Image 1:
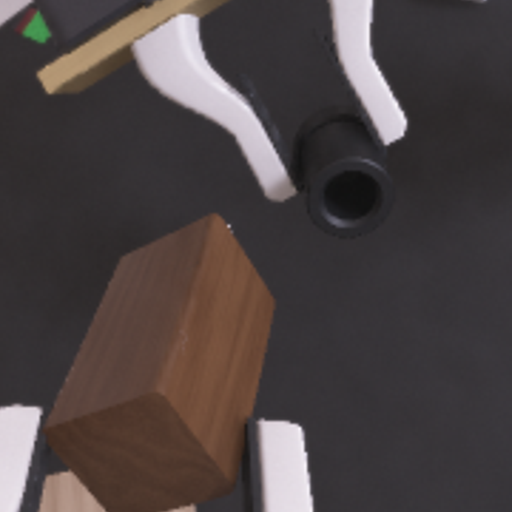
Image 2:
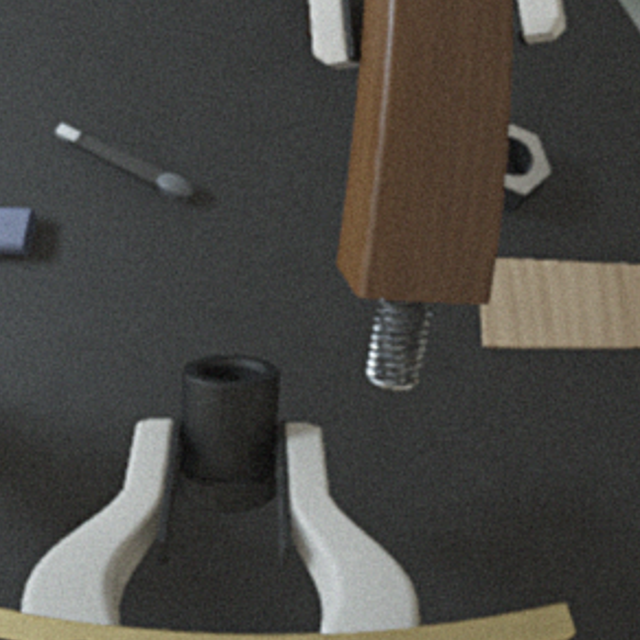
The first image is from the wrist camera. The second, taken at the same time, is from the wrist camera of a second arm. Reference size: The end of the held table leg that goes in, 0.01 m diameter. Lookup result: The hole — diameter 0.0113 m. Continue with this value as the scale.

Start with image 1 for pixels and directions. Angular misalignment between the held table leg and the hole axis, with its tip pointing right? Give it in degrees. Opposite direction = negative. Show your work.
Tip at (211, 237)
50 mm back along its center line: (163, 386)
If it were straight, that would be at (194, 398)
The difference has a component of 29.4 px left
At about 6.27 px/mm, that's 29.4 / 6.27 = 4.7 mm
Its rear end leans asin(4.7 / 50) = 5° that way, so its tip points right
Answer: 5

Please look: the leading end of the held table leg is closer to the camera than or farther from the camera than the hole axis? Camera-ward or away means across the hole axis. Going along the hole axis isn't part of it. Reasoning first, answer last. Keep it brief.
Image 1: tip at (211, 237), hole at (350, 199)
Image 2: tip at (392, 379), hole at (231, 368)
Let g be the gap along the axis, d the offset away from image 1's camera, and s the offset to the right in image 1
s ≈ -29.9 mm
In image 1 it looks 0.7 mm out along the axis: 0.49 g + 0.86 d + 0.16 s = 0.7
In image 2 it looks -1.9 mm out along the axis: 0.95 g + 0.29 d + 0.14 s = -1.9
Solving: g = 0.6 mm, d = 6.1 mm
Answer: Farther

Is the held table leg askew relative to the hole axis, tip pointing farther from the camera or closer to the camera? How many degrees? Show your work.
Tip at (211, 237)
50 mm back along its center line: (163, 386)
If it were straight, that would be at (194, 398)
The difference has a component of 11.8 px closer to the camera
At about 4.62 px/mm, that's 11.8 / 4.62 = 2.6 mm
Its rear end leans asin(2.6 / 50) = 3° that way, so its tip points farther from the camera
Answer: Farther, 3°
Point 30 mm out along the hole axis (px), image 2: (235, 212)
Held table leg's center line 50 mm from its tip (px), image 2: (429, 100)
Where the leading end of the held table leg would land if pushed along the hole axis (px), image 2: (391, 382)
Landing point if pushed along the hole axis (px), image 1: (211, 235)

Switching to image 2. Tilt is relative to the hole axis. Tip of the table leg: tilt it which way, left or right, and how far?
4° to the right

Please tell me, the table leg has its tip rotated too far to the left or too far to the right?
Too far to the left.

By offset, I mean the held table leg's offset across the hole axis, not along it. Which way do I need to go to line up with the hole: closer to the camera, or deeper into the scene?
Deeper into the scene.

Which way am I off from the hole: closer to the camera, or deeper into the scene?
Closer to the camera.
